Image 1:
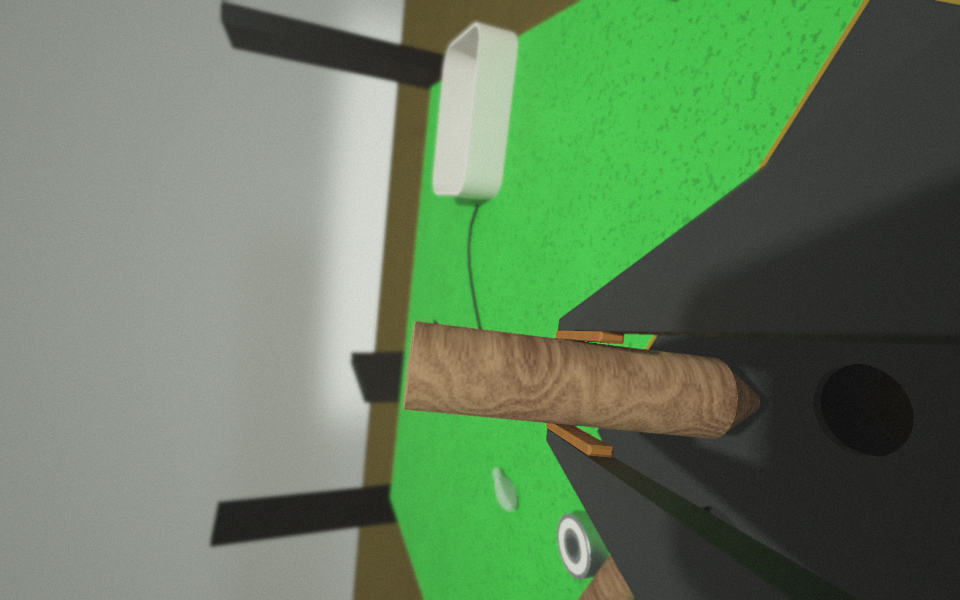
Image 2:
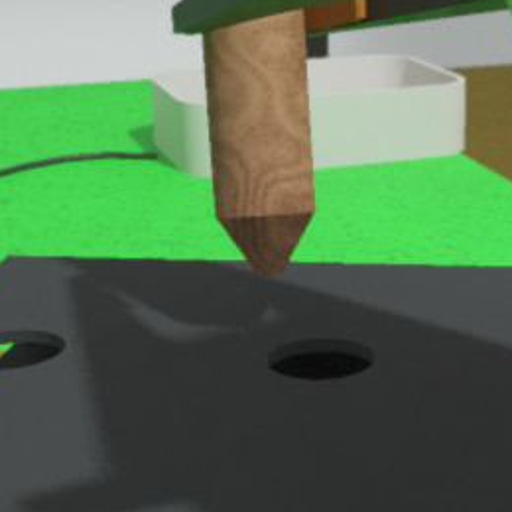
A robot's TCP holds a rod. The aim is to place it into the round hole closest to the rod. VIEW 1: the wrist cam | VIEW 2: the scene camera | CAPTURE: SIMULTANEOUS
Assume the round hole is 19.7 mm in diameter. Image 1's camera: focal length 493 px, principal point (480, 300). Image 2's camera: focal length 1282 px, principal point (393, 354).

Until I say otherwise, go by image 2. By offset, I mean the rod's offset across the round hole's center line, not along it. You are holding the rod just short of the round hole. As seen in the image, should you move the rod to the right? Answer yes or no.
Yes
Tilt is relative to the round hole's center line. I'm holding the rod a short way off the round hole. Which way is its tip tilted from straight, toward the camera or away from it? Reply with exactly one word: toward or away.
toward
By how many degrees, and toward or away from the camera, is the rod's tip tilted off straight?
14 degrees, toward the camera.
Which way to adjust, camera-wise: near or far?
Near.
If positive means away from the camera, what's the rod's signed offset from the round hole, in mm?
+14.0 mm
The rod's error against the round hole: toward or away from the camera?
Away
